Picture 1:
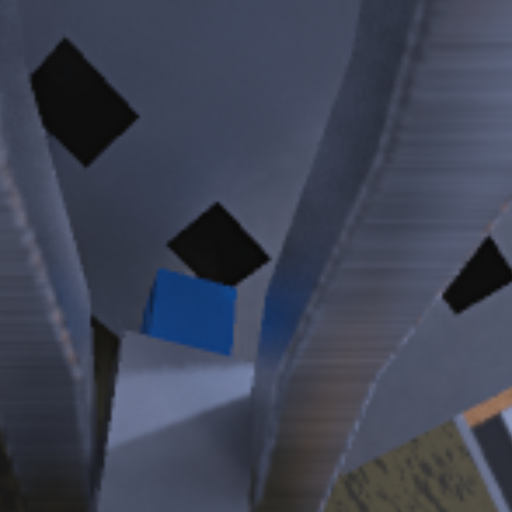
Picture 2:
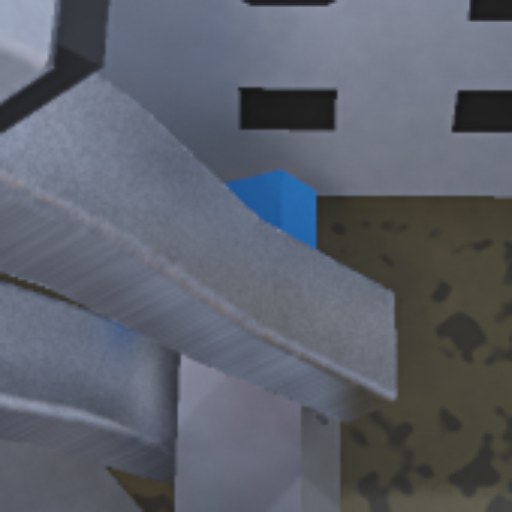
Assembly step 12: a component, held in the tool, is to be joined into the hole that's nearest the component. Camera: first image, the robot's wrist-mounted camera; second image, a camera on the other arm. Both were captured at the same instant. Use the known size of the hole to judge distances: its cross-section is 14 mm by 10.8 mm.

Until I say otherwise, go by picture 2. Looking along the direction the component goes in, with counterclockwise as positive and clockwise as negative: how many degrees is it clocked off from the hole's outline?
33°
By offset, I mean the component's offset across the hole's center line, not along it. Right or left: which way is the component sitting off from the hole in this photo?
left
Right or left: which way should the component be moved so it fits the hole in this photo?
right
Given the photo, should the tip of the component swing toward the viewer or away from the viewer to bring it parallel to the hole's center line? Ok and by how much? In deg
8° away
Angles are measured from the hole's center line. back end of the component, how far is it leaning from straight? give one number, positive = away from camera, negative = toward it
+8°
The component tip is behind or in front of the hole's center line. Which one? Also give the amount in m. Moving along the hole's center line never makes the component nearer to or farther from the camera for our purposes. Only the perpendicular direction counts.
0.0040 m behind
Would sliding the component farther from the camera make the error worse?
Yes
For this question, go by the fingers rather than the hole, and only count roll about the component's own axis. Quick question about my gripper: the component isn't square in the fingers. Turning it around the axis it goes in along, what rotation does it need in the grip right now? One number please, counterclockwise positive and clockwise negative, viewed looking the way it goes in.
14°
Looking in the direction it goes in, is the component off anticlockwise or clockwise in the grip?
clockwise
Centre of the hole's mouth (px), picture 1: (219, 251)
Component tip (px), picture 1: (189, 298)
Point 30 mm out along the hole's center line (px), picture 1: (230, 385)
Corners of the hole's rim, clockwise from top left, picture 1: (165, 244), (218, 200), (272, 259), (220, 297)
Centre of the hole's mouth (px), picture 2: (287, 109)
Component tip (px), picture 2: (263, 188)
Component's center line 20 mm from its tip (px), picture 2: (260, 321)
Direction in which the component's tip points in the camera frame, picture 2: [-0.02, -0.90, 0.44]
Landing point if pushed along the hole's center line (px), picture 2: (265, 124)
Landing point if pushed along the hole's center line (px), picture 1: (186, 253)
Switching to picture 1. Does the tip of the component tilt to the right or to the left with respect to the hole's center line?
Right
